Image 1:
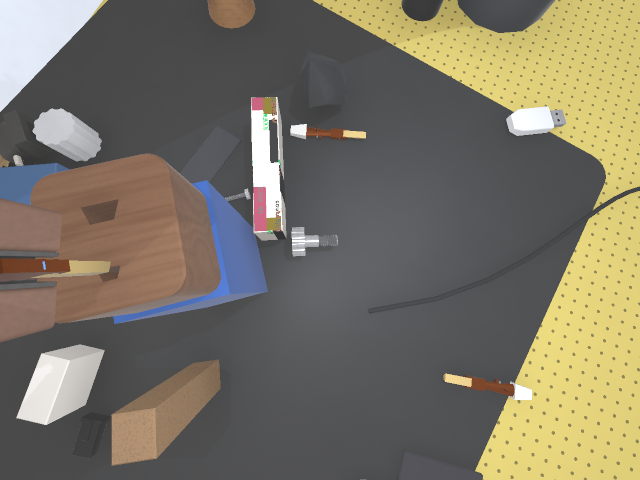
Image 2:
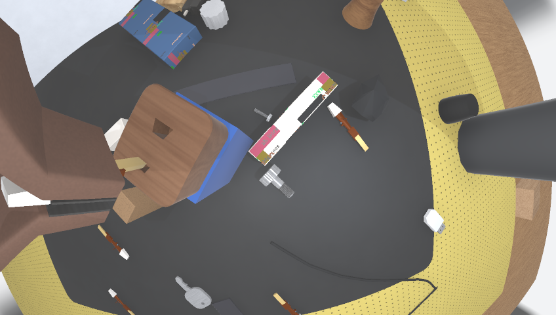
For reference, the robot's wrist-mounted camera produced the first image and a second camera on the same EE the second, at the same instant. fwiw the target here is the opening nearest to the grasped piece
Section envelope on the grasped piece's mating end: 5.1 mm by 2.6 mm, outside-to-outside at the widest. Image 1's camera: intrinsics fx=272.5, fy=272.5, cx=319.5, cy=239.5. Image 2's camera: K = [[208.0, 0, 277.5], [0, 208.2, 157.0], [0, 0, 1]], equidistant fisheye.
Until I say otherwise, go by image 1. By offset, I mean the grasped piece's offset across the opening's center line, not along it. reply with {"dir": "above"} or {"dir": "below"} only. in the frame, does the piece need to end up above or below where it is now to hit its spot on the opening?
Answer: {"dir": "below"}
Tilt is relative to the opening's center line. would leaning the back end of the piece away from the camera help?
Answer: yes
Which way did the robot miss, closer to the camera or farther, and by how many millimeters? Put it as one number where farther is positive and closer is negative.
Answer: +1.2 mm
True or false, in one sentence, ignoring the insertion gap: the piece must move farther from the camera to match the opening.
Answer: False, it must not move farther from the camera.
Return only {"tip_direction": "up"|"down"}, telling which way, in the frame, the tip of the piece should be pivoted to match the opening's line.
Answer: {"tip_direction": "down"}
